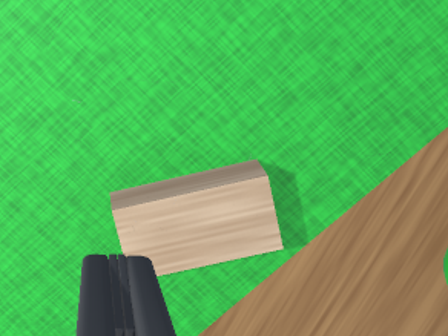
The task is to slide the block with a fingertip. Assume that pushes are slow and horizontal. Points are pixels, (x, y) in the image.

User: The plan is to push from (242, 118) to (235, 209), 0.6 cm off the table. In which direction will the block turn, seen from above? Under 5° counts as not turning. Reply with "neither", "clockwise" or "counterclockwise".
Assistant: clockwise
